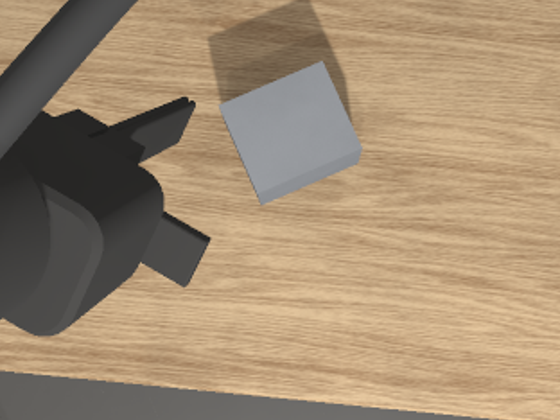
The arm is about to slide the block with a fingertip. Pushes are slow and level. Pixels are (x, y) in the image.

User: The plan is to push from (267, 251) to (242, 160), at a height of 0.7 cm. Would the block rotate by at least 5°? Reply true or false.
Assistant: true
